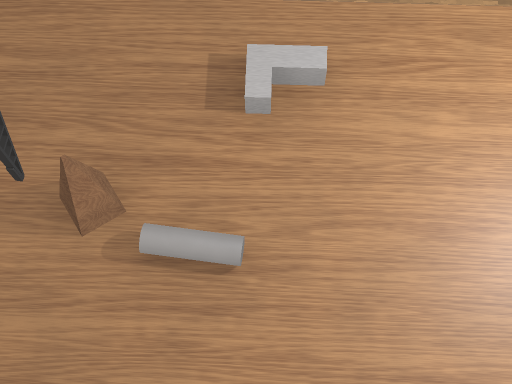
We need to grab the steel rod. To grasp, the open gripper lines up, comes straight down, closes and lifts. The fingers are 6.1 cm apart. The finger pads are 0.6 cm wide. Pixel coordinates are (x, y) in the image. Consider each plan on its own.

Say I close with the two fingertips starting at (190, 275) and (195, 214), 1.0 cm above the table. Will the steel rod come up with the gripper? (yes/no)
yes

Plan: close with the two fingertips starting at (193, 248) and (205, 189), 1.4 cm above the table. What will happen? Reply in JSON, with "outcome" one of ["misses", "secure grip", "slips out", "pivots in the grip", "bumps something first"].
{"outcome": "bumps something first"}

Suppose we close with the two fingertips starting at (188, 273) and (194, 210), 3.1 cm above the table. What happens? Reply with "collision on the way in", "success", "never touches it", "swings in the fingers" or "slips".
never touches it

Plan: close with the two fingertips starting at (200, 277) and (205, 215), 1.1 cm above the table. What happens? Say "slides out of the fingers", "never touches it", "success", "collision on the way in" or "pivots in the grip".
success

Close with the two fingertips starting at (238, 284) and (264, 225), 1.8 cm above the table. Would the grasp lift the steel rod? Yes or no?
No

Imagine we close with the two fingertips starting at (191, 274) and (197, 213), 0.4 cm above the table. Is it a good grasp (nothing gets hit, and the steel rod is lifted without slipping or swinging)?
Yes.

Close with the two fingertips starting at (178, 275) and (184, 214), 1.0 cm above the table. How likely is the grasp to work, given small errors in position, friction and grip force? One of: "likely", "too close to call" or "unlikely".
likely

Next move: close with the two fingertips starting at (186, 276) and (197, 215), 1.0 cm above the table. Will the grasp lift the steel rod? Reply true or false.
true

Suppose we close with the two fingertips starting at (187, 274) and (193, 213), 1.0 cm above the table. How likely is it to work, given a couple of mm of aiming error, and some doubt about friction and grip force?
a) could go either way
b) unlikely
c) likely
c
